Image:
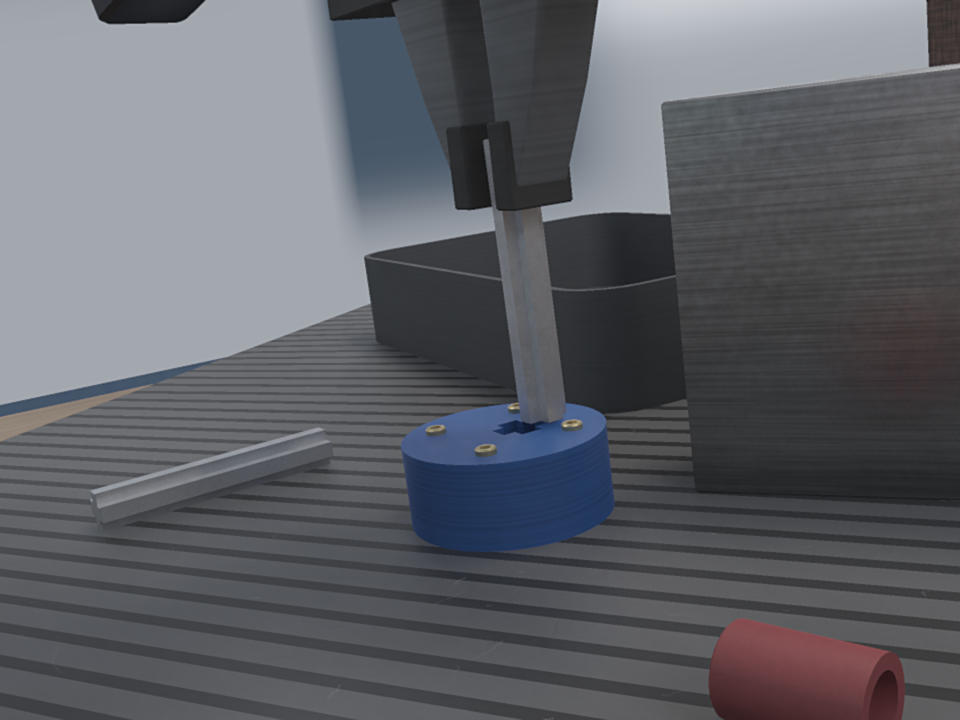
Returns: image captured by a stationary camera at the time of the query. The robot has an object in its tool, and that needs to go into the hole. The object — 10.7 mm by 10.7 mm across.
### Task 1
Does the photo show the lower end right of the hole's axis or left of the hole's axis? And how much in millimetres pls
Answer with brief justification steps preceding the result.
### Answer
Lower end at (544,417), hole at (519,427)
Gap along the axis ≈ 1.1 mm
Pushed straight in, it lands at (544,421)
Its miss has a component of 25.9 px right
Scale that way ≈ 4.08 px/mm
Offset = 25.9 / 4.08 = 6.3 mm
=> right, 6.3 mm

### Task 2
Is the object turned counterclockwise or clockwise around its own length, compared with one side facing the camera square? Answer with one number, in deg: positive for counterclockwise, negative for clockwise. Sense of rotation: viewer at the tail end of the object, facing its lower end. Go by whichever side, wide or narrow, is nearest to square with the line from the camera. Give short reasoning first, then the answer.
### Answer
Across its lower end, its midline runs from (525,423) to (561,412)
Square to the camera, that would run from (522,420) to (565,414)
So it's rolled about 32° counterclockwise
=> 32

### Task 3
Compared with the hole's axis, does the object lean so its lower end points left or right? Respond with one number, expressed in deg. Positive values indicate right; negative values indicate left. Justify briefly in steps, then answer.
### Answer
Lower end at (544,417)
30 mm back along its center line: (528,298)
If it were straight, that would be at (530,298)
The difference has a component of 1.5 px left
At about 4.17 px/mm, that's 1.5 / 4.17 = 0.4 mm
Its tail end leans asin(0.4 / 30) = 1° that way, so its lower end points right
=> 1

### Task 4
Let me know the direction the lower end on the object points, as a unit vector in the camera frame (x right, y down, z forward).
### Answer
[0.14, 0.97, 0.22]

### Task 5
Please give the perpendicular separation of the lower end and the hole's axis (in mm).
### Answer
6.7 mm
